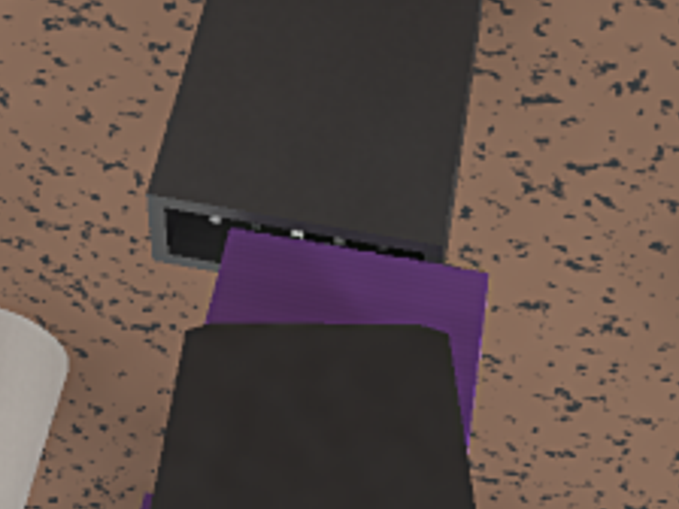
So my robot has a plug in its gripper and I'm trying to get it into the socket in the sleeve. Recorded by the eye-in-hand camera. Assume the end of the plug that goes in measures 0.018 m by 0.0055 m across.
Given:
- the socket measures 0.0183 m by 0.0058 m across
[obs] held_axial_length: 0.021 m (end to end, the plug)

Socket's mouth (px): (293, 253)
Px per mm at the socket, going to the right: 14.4
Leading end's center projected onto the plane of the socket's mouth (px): (358, 267)
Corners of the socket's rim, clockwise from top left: (164, 207), (424, 252), (422, 299), (168, 254)
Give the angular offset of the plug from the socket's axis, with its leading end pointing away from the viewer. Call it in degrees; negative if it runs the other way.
4
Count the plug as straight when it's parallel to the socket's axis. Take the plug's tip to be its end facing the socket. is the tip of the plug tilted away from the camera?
yes
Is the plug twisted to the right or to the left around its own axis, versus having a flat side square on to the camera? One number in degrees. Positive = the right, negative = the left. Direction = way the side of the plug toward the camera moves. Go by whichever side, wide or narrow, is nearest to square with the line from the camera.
-5
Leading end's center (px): (358, 271)
